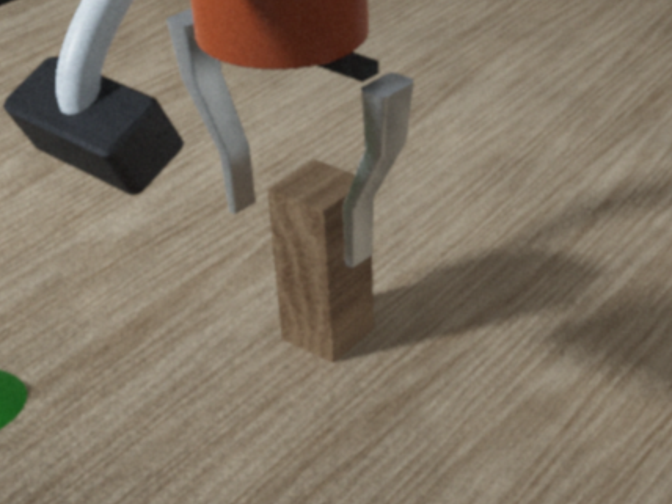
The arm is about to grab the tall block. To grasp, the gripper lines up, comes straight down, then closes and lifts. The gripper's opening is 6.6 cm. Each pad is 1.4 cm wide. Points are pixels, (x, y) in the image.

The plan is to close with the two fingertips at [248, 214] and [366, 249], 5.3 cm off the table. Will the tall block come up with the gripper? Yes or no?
Yes
